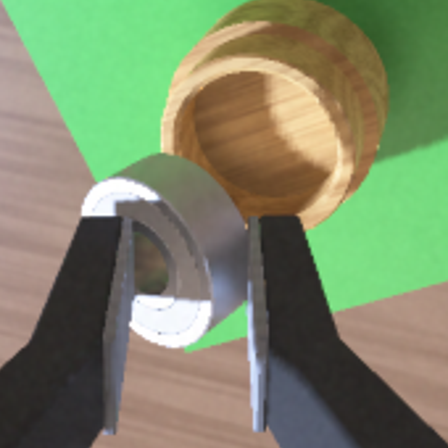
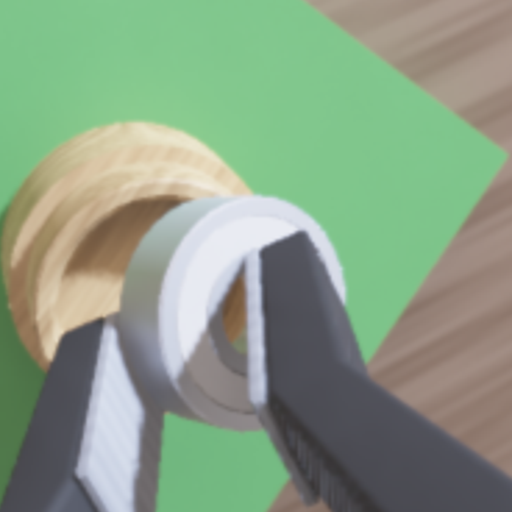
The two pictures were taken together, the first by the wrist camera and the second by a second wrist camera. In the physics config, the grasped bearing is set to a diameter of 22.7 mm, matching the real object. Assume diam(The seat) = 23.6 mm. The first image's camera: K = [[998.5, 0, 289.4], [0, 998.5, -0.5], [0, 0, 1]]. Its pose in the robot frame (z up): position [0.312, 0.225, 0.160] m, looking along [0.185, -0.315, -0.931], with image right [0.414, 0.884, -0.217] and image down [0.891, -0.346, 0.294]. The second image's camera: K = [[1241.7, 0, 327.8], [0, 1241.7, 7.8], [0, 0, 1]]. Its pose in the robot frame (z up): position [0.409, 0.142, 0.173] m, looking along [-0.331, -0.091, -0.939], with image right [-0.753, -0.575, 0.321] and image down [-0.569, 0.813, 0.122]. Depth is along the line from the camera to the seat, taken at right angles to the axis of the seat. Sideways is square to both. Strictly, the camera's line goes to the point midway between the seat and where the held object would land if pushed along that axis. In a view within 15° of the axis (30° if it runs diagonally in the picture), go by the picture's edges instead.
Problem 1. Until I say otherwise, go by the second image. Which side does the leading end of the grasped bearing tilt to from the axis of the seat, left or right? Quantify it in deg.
Left, 24 degrees

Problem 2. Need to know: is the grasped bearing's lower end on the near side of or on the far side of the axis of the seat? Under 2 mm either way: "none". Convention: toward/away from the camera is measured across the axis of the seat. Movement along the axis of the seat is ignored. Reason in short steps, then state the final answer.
The second image: leading end at [215, 307], seat at [159, 299]
The first image: leading end at [185, 235], seat at [255, 149]
Let g be the gap along the axis, d the offset away from the second image's camera, and s the offset to the right in the second image
s ≈ 4.7 mm
In the second image it looks 3.7 mm out along the axis: 0.39 g + 0.92 d - 0.04 s = 3.7
In the first image it looks 13.9 mm out along the axis: 0.49 g - 0.76 d + 0.42 s = 13.9
Solving: g = 18.6 mm, d = -3.7 mm
Answer: Near side
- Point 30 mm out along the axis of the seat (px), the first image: [191, 261]
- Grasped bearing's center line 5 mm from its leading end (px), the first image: [158, 253]
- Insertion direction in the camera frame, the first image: [0.22, -0.29, 0.93]
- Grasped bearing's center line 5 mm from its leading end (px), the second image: [242, 310]
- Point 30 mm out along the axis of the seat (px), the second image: [220, 407]
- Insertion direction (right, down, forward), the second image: [-0.32, -0.12, 0.94]
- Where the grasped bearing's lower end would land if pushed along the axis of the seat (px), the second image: [178, 252]
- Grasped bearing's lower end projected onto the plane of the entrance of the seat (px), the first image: [225, 170]
